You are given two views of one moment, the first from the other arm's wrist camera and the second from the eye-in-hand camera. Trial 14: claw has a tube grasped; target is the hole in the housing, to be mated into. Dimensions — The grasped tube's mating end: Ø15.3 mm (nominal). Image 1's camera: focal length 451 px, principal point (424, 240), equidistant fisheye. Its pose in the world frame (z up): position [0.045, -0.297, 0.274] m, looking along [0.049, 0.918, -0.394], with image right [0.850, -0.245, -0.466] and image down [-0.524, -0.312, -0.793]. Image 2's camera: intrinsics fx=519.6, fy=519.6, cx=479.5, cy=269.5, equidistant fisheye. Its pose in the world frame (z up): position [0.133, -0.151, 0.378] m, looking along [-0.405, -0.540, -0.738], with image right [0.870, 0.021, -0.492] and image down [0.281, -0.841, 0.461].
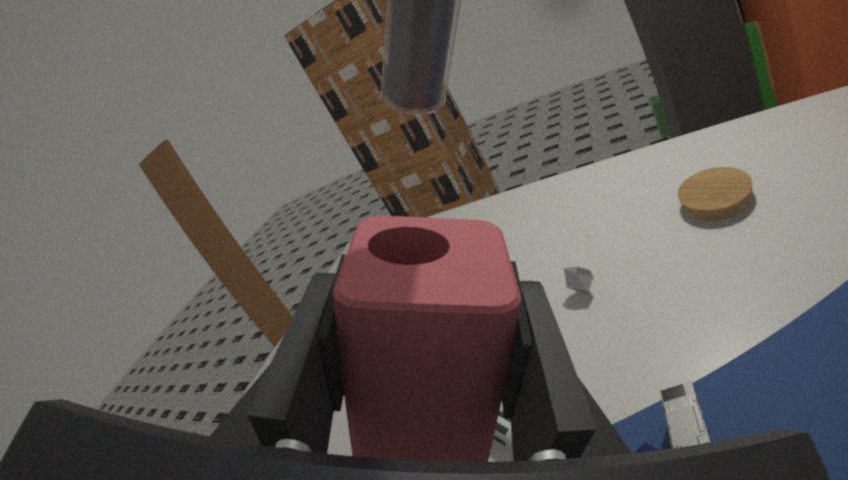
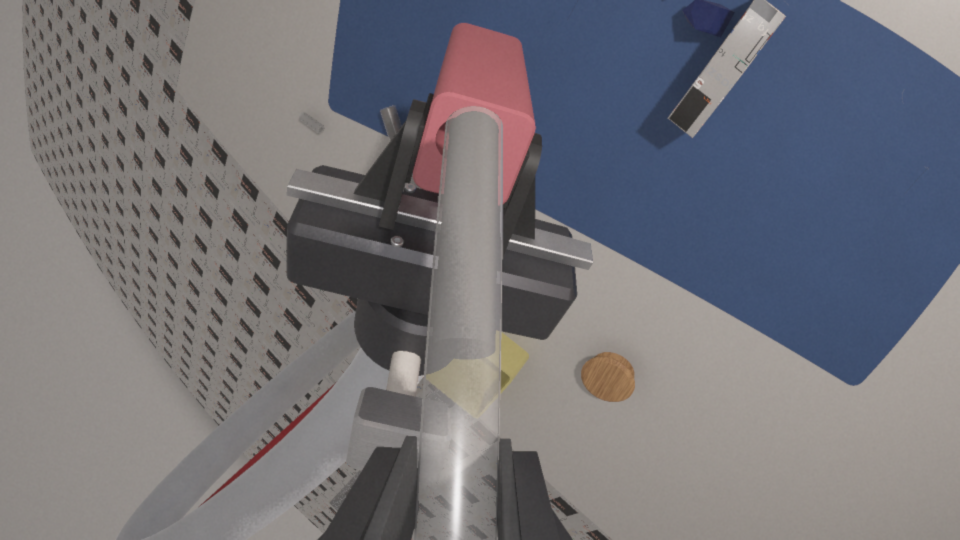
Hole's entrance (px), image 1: (408, 244)
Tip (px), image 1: (412, 99)
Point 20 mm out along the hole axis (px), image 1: (410, 155)
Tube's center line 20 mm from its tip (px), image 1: (421, 21)
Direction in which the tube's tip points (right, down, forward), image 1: [-0.11, 0.68, 0.72]
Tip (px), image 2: (474, 124)
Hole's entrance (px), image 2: (462, 141)
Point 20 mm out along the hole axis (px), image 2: (458, 171)
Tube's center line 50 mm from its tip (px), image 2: (466, 293)
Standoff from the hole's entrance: 28.2 mm
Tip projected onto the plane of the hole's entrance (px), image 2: (477, 87)
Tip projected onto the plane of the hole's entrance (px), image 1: (410, 208)

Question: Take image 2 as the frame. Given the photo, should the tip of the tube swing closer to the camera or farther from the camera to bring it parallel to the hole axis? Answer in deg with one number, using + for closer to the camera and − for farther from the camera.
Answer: -20

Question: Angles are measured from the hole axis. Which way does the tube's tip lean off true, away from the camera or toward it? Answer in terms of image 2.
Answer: Toward

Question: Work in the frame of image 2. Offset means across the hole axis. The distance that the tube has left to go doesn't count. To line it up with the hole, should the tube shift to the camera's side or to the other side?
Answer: the other side

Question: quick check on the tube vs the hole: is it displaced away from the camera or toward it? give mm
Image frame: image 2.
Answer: toward the camera, 19.7 mm

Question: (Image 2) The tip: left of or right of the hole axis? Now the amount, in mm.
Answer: Right, 3.1 mm

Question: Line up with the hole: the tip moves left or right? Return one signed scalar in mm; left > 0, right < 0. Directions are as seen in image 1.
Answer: 0.3
